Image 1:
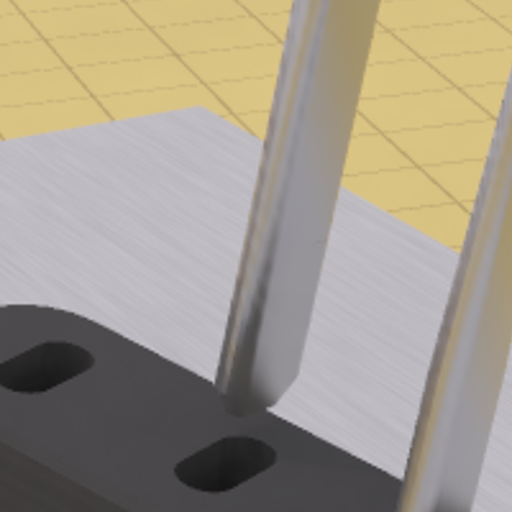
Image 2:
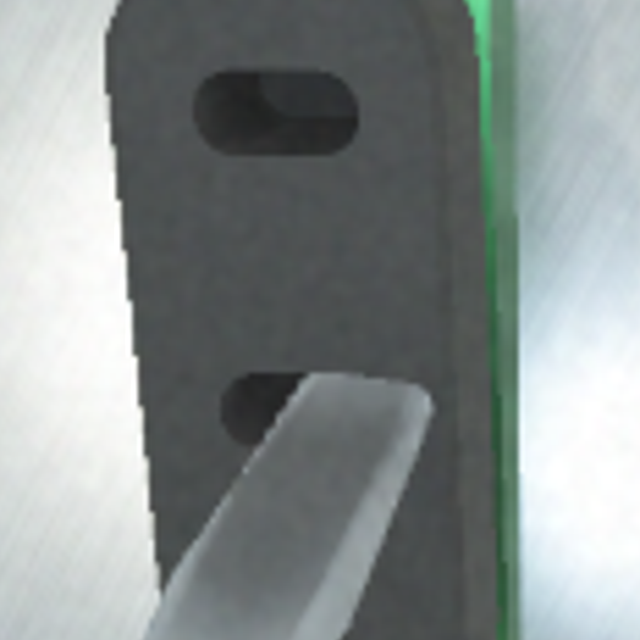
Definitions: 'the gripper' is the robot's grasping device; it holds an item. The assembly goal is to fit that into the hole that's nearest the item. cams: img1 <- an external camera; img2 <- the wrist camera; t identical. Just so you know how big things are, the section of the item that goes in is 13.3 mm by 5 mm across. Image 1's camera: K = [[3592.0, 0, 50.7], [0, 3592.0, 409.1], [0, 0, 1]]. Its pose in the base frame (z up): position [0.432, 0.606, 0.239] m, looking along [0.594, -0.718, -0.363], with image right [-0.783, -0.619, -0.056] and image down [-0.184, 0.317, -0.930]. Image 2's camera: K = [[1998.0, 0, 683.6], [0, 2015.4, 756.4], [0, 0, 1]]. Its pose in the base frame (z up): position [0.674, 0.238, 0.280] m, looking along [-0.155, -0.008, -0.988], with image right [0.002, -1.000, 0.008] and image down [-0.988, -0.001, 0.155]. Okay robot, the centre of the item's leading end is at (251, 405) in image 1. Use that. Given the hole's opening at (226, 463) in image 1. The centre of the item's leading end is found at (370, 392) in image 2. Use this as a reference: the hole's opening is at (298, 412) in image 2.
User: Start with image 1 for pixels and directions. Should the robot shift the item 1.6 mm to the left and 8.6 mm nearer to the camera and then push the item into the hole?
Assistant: Not yet. Roll the item 8 degrees anticlockwise, as seen from its back end. Then make that move, and guide it straight in.
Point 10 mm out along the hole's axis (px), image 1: (239, 394)
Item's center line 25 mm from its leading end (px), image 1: (288, 230)
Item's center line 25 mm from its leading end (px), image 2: (335, 460)
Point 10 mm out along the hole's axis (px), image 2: (280, 436)
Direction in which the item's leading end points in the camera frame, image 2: [-0.02, -0.40, 0.91]
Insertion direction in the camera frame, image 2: [-0.01, -0.40, 0.92]
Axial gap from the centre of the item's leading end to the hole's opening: 3.9 mm
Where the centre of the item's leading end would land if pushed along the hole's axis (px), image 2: (376, 383)
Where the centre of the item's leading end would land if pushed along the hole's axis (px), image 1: (245, 432)
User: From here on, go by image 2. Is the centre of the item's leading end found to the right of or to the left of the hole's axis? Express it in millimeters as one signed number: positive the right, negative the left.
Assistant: +8.2
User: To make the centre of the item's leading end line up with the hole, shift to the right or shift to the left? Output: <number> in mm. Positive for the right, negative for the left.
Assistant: -8.2
